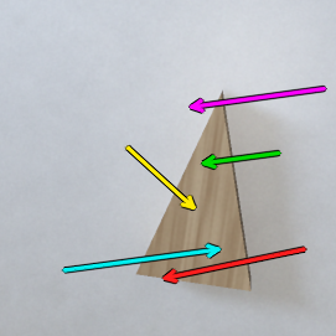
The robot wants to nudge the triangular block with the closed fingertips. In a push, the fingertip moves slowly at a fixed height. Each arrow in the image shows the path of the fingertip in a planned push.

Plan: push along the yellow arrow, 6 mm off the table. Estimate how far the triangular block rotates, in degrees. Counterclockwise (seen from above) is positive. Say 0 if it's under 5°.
0
